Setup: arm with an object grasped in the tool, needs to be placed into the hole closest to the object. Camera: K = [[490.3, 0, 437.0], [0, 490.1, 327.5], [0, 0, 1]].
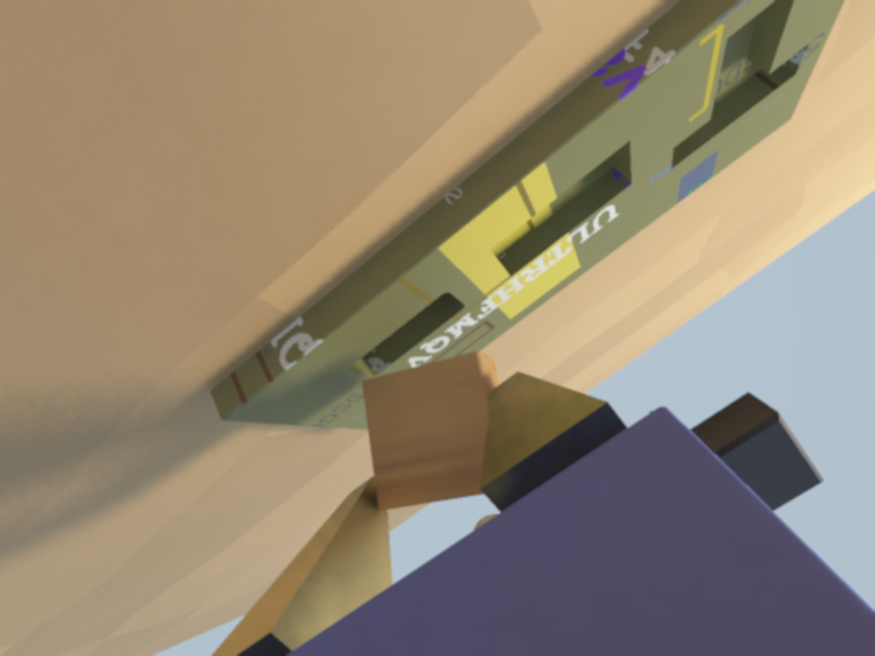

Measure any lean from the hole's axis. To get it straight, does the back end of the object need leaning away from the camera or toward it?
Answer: Toward the camera

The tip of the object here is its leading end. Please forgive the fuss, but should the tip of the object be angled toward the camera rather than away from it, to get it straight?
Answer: No

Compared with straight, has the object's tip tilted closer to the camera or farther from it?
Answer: Closer to the camera.

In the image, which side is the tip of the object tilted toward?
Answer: Right
